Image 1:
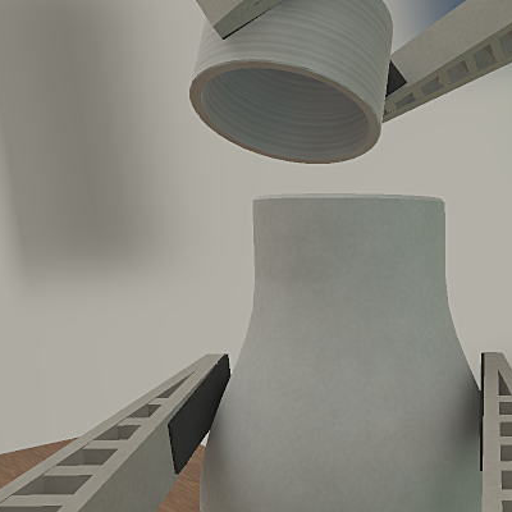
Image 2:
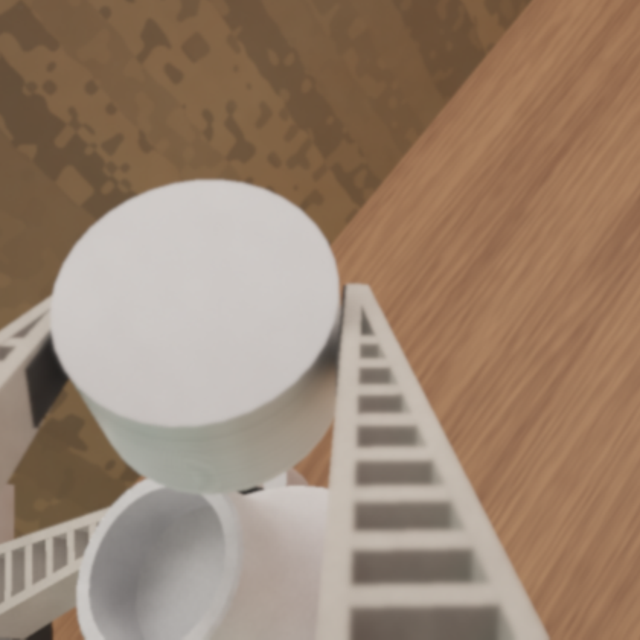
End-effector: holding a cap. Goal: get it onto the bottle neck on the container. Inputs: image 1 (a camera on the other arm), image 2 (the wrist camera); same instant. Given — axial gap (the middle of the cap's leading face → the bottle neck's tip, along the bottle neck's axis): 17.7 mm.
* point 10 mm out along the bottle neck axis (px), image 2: [117, 553]
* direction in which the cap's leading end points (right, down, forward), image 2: [-0.02, 0.56, 0.83]
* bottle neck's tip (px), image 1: [351, 198]
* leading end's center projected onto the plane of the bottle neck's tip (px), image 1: [289, 204]
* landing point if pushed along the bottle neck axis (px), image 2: [278, 413]
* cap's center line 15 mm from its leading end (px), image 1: [297, 57]
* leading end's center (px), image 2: [222, 375]
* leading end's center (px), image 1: [287, 118]
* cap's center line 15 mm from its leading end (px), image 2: [208, 330]
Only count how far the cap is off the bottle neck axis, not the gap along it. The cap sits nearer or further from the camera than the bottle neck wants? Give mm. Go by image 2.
Nearer, 8 mm.
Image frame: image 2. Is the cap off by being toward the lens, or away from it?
Toward the lens, 8 mm.
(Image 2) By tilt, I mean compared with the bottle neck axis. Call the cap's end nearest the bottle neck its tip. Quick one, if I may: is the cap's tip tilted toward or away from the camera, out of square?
Away
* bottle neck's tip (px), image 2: [155, 566]
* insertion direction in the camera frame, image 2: [0.39, 0.48, 0.78]
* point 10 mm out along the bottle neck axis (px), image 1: [350, 140]
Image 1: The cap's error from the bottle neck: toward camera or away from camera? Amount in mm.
Away from camera, 30 mm.
